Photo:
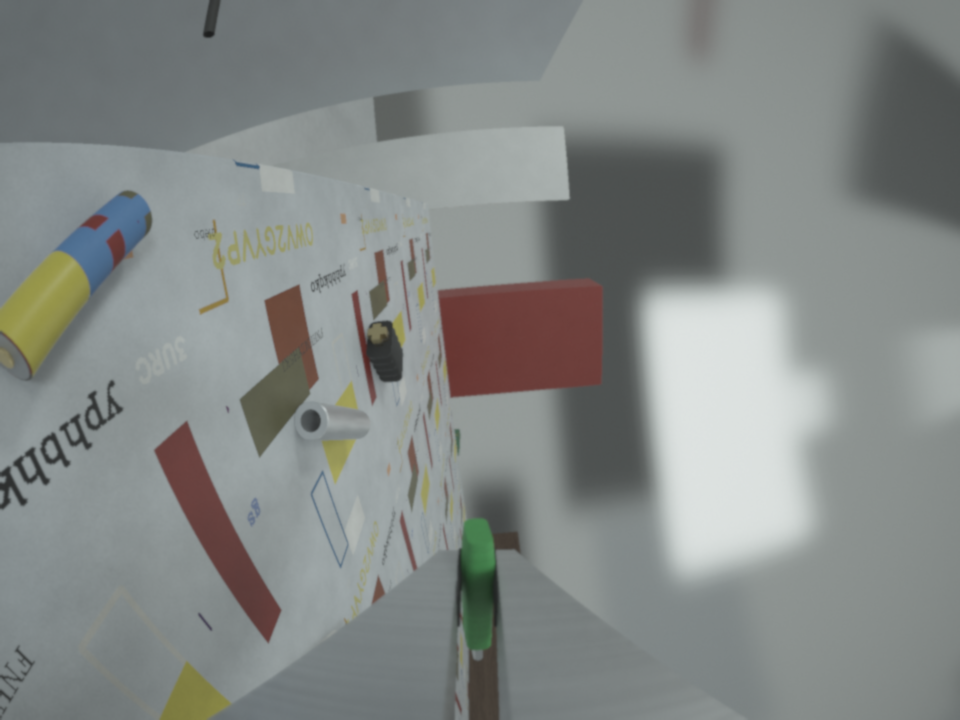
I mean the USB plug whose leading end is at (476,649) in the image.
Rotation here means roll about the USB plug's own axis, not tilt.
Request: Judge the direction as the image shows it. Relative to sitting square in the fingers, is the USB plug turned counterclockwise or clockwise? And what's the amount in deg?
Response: 9° counterclockwise

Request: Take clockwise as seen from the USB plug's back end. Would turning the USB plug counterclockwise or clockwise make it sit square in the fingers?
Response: clockwise

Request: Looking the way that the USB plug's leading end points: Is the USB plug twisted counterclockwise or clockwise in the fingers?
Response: counterclockwise

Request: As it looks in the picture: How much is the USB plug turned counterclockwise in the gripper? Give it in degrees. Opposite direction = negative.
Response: 9
